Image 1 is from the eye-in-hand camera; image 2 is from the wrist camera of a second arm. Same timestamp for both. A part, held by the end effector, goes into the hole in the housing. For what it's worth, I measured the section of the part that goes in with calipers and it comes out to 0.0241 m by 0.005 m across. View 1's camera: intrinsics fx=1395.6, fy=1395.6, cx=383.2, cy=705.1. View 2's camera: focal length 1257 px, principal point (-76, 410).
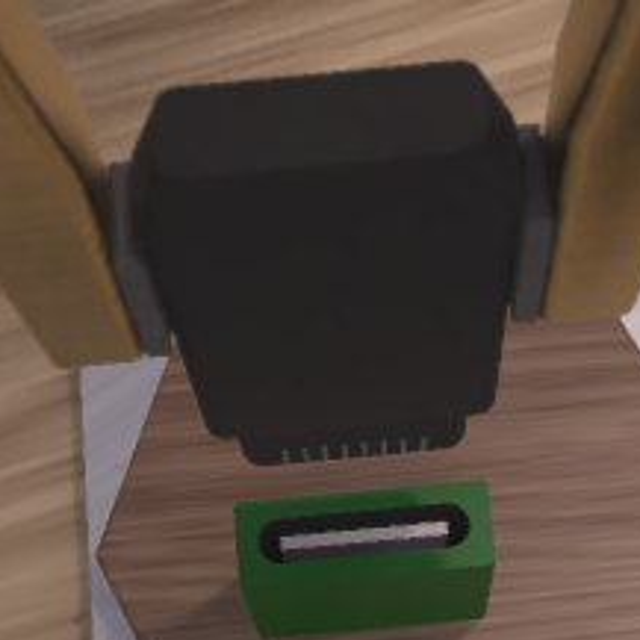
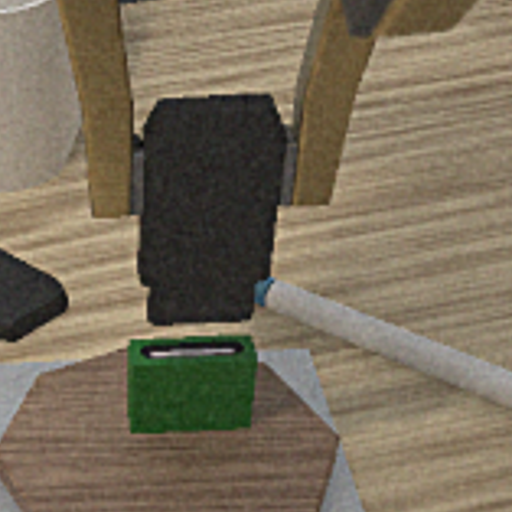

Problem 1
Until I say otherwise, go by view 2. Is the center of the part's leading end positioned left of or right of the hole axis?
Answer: Right

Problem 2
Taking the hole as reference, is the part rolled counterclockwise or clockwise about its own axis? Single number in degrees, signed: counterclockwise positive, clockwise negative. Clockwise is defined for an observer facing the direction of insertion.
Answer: 0

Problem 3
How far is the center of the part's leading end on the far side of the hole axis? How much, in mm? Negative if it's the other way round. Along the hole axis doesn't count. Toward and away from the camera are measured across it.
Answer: -6

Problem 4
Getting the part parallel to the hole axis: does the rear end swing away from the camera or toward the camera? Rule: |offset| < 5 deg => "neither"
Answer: neither

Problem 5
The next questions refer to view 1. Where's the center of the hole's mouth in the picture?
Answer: (364, 533)

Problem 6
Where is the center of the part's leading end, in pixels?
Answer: (353, 437)

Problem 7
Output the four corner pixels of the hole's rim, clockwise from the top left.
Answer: (257, 520), (466, 501), (471, 545), (261, 565)

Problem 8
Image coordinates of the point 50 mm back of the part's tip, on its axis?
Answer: (324, 149)

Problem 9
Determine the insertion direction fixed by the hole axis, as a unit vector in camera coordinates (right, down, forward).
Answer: [0.02, 0.23, 0.97]

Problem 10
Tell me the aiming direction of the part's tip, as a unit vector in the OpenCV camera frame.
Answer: [0.02, 0.23, 0.97]

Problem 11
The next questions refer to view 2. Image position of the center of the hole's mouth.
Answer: (192, 349)

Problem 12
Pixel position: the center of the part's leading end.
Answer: (199, 318)

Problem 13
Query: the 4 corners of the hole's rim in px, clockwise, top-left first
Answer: (140, 345), (241, 340), (245, 354), (142, 359)

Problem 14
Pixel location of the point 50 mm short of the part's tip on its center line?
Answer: (214, 119)

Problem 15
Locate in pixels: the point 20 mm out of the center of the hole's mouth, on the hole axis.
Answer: (196, 280)

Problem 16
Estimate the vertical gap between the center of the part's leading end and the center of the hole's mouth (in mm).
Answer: 14 mm

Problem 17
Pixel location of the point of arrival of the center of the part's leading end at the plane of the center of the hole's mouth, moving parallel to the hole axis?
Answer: (196, 364)

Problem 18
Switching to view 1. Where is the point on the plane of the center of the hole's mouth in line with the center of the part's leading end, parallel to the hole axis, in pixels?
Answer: (357, 485)
